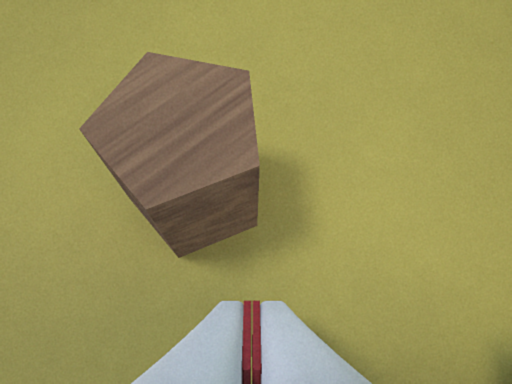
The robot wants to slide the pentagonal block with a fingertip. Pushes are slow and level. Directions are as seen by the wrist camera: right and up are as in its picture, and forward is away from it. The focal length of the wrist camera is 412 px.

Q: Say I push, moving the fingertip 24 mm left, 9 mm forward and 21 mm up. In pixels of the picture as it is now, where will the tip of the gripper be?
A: (156, 217)

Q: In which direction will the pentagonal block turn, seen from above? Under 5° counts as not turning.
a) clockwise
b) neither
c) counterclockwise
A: a
